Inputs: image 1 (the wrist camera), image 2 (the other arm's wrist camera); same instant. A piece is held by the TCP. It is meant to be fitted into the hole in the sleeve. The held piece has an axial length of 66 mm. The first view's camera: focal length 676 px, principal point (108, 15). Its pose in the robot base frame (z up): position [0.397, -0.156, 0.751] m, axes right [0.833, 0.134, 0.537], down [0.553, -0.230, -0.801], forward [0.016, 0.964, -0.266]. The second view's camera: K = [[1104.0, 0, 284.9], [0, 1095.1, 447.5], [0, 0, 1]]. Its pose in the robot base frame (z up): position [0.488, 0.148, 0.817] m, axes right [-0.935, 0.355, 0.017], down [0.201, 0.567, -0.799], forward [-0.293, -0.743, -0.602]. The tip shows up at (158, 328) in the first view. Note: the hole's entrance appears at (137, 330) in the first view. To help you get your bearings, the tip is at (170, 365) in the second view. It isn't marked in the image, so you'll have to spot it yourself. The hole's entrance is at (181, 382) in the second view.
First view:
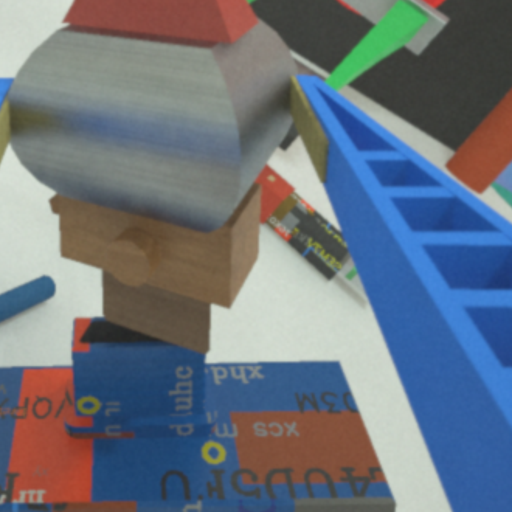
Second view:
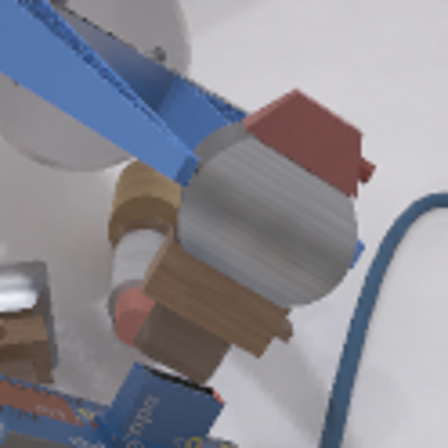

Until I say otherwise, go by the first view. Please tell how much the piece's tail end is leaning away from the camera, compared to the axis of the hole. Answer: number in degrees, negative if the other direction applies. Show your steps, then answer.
If it were straight, the piece would be seen about 47° from end-on
It's seen about 52° from end-on
Its tail end leans 52 - 47 = 5° farther from the camera, so its tip points closer to the camera
So: 5
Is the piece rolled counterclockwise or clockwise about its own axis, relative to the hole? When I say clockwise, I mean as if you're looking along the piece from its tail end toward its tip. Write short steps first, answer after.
Across its tip, its midline runs from (112, 312) to (208, 345)
Matched to the hole, that would run from (106, 329) to (211, 328)
So it's rolled about 28° clockwise
So: Clockwise
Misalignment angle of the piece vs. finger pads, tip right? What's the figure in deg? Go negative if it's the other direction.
-1
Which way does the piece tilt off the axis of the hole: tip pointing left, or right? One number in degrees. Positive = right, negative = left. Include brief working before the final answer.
Tip at (158, 328)
50 mm back along its center line: (159, 47)
If it were straight, that would be at (156, 56)
The difference has a component of 3.8 px right
At about 6.64 px/mm, that's 3.8 / 6.64 = 0.6 mm
Its tail end leans asin(0.6 / 50) = 1° that way, so its tip points left
So: -1
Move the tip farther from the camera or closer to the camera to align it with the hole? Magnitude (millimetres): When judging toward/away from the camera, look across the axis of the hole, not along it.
1.9 mm farther
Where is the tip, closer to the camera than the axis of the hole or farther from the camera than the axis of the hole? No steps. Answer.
Closer
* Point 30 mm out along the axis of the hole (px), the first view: (134, 181)
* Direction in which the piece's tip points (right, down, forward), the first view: [0.02, 0.97, 0.23]
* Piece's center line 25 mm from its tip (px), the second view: (227, 273)
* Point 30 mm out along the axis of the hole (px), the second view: (247, 268)
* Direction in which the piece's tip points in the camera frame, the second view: [-0.53, 0.78, 0.34]
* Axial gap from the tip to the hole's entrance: 2.3 mm
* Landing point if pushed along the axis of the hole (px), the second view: (165, 373)
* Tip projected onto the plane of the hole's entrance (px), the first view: (158, 339)
